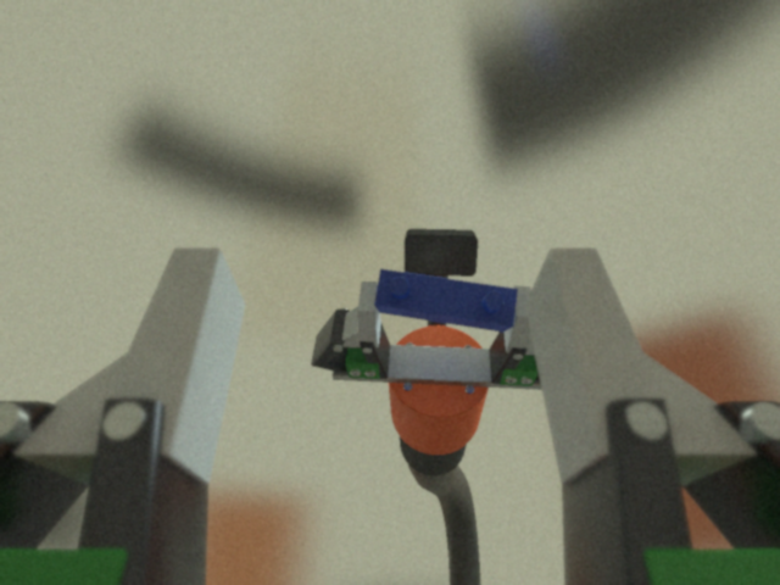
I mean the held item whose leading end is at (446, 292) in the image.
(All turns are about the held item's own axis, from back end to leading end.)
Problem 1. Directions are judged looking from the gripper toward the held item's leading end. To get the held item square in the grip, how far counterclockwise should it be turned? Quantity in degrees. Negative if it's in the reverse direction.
-7

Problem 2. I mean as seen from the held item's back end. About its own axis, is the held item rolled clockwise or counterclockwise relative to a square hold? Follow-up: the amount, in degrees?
Counterclockwise, 7 degrees
